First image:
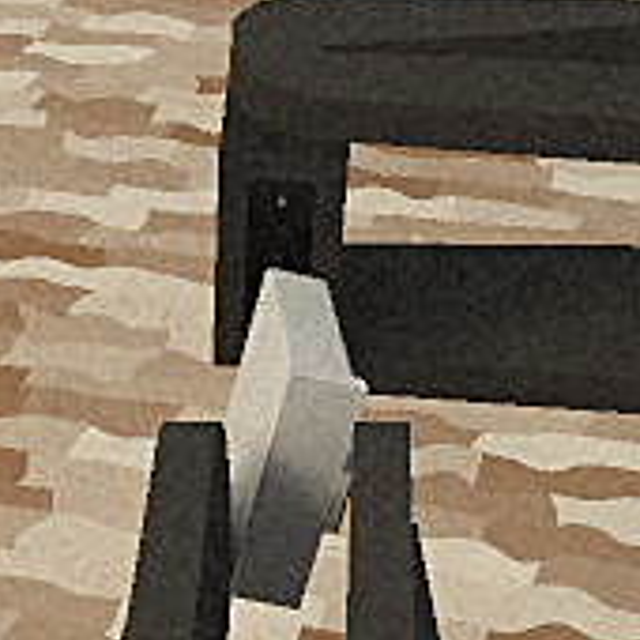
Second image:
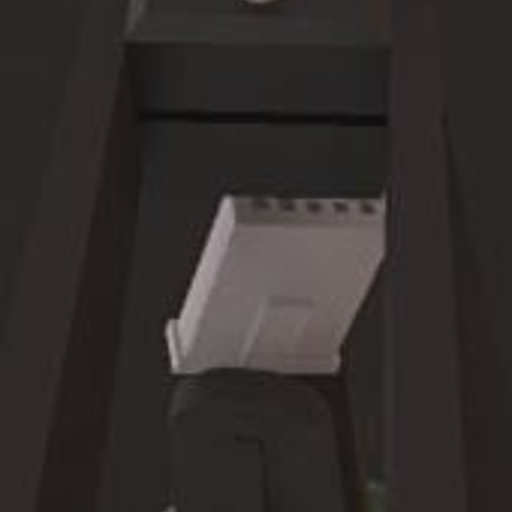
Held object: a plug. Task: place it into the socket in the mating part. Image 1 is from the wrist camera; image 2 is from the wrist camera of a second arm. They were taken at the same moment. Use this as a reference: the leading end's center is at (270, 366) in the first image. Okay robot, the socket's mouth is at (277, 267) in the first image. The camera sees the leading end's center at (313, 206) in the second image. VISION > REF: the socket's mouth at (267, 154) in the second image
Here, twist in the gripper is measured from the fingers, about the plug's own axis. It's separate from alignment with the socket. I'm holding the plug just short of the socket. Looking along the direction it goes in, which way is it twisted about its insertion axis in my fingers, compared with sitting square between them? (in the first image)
Clockwise
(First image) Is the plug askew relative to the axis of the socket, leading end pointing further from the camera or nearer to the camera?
further
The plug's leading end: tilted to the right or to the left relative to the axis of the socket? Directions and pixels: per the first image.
left
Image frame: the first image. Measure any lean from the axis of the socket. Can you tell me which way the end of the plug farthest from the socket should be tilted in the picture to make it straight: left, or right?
Left
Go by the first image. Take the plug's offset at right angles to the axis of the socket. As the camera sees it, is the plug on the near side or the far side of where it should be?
the far side
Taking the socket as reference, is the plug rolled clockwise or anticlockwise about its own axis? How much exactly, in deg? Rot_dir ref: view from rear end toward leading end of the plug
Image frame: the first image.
clockwise, 13°
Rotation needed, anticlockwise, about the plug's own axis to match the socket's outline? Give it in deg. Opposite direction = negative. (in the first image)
13
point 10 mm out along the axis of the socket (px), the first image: (272, 335)
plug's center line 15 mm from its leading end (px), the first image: (284, 437)
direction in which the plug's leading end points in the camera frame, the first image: [-0.13, -0.48, 0.87]
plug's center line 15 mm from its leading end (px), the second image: (276, 294)
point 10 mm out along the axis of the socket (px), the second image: (270, 213)
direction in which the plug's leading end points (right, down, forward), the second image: [0.30, -0.72, -0.63]
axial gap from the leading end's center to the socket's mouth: 8.5 mm
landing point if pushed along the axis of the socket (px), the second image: (313, 155)
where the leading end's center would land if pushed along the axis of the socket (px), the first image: (275, 308)
